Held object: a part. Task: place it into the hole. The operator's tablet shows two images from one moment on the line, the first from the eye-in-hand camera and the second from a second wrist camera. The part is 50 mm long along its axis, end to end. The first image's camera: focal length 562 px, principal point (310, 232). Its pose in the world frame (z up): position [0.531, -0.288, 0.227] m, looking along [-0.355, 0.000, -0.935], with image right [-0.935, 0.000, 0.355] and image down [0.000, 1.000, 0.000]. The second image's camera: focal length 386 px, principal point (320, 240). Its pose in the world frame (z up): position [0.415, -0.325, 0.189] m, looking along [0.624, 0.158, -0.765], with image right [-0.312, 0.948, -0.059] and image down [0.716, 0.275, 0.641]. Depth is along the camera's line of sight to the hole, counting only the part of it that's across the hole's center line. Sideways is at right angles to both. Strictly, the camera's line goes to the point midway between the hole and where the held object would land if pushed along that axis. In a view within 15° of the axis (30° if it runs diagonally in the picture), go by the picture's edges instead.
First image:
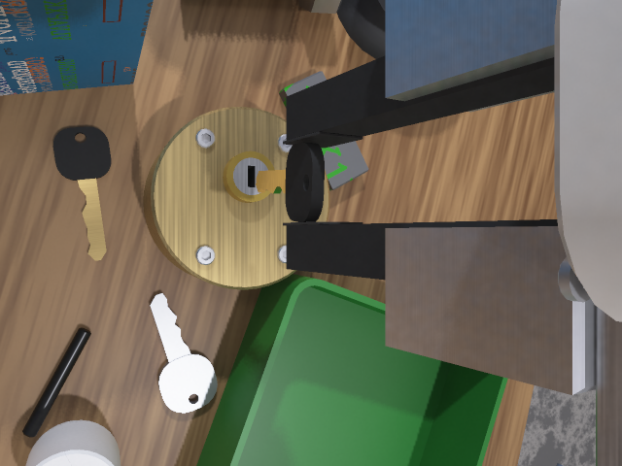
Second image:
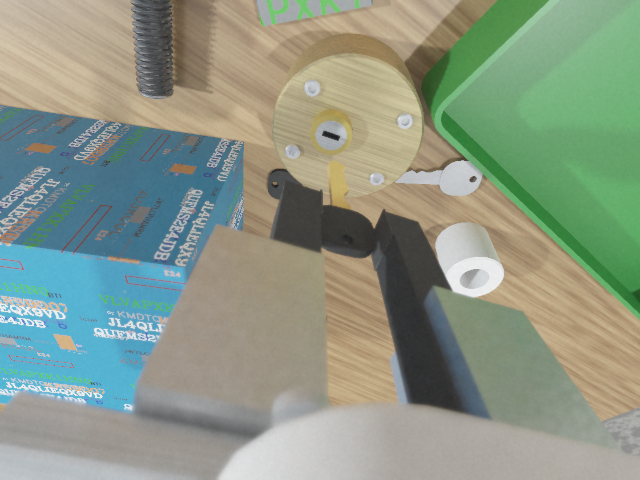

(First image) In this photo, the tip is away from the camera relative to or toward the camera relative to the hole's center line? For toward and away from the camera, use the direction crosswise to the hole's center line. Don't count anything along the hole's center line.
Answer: Toward

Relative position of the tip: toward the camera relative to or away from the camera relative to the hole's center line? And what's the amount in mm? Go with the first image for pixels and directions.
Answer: Toward, 3 mm

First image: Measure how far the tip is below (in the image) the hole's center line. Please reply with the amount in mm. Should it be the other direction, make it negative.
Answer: 3

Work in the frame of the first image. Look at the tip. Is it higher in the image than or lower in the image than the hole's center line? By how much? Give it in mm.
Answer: Lower, 3 mm

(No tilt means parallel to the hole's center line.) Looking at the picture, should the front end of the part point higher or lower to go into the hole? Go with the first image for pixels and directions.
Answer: lower

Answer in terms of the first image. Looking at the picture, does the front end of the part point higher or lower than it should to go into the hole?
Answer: higher

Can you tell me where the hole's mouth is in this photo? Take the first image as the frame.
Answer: (251, 176)

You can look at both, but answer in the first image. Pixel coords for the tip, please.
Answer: (259, 182)

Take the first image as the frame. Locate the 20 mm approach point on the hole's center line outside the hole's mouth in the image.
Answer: (268, 170)

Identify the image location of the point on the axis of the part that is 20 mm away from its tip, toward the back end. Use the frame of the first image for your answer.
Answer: (278, 182)

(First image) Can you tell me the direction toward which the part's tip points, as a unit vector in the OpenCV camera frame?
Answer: [-0.36, -0.09, 0.93]

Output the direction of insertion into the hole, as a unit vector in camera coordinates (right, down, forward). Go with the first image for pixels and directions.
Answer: [-0.35, 0.00, 0.94]

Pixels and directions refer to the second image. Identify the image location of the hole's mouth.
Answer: (331, 135)

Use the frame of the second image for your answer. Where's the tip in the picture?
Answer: (336, 163)

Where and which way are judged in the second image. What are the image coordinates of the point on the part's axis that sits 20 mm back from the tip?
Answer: (339, 193)

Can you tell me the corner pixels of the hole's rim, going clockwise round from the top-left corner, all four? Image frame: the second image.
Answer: (323, 130), (340, 135), (338, 141), (321, 135)

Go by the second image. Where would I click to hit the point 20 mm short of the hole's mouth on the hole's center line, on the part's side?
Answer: (329, 159)

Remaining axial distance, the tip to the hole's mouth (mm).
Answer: 17 mm

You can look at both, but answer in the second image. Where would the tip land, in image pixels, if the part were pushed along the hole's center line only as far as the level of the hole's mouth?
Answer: (337, 143)

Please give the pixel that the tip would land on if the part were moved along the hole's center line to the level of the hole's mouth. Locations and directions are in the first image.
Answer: (245, 186)

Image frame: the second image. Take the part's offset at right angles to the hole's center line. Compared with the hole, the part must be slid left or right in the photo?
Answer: Left

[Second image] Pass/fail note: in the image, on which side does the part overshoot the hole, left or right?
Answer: Right
